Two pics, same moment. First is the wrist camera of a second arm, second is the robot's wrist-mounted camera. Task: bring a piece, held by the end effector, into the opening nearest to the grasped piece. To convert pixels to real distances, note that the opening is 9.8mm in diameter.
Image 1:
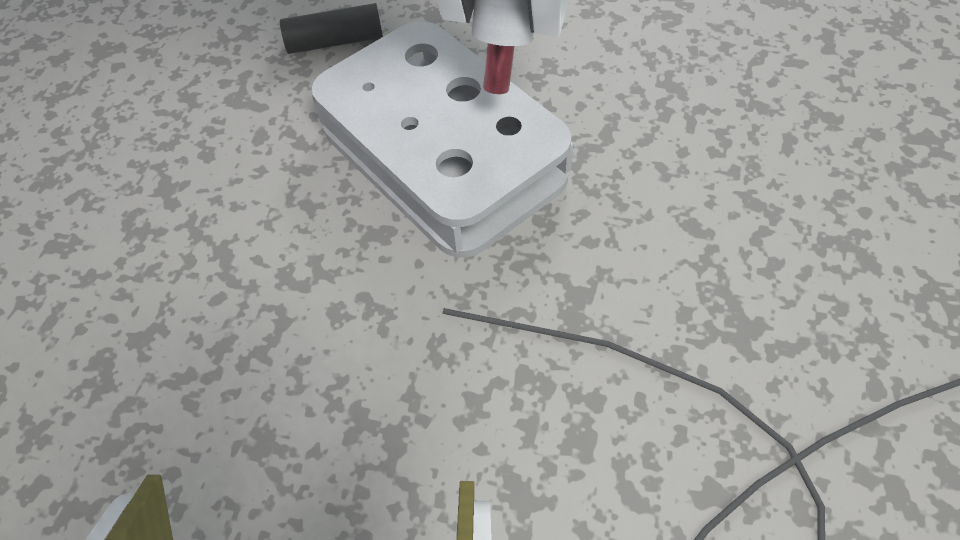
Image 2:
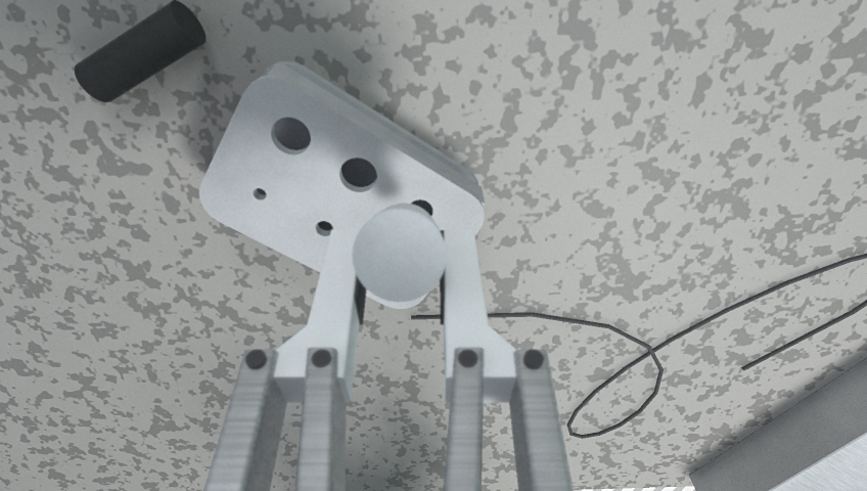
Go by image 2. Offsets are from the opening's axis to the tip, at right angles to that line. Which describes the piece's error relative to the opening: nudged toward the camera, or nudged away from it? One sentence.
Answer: It's nudged toward the camera.
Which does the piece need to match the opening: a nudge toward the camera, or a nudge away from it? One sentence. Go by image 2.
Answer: It needs a nudge away from the camera.
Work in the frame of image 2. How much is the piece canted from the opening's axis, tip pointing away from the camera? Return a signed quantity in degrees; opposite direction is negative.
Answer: 24.5
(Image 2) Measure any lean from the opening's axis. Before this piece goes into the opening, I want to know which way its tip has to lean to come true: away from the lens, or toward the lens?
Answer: Toward the lens
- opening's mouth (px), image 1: (508, 126)
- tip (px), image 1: (496, 89)
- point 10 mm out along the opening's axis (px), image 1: (508, 107)
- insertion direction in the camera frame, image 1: [0.04, 0.54, 0.84]
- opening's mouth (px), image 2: (420, 211)
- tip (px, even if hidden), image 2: (405, 231)
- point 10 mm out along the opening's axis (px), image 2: (419, 224)
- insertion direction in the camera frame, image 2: [-0.01, -0.53, 0.85]
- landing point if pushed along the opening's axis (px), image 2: (407, 208)
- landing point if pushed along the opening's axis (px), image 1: (497, 121)
